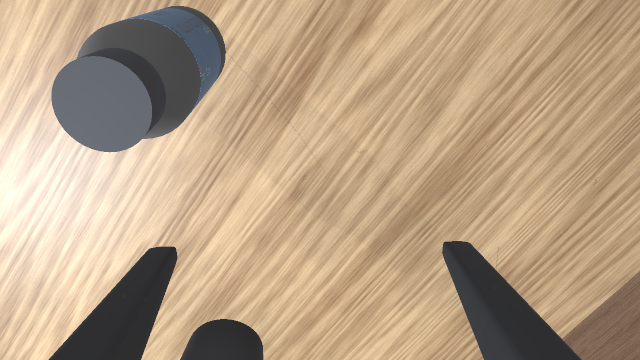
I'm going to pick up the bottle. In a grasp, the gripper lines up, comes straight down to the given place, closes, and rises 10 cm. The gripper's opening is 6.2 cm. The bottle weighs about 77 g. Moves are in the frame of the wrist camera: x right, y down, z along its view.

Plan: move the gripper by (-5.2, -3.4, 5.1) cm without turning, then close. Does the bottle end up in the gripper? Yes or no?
No

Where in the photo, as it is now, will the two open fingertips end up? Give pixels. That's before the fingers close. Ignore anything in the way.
(67, 129) and (251, 126)

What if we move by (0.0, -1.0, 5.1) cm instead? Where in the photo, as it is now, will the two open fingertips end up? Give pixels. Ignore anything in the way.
(221, 201) and (404, 197)

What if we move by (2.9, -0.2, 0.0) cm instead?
(302, 242) and (566, 237)

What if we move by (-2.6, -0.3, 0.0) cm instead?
(64, 241) and (331, 237)

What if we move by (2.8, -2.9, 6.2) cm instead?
(306, 146) and (477, 144)

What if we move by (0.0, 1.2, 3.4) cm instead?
(210, 276) and (414, 272)

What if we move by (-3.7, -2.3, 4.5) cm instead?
(101, 162) and (293, 159)

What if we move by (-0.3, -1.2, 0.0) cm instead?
(164, 200) and (430, 195)
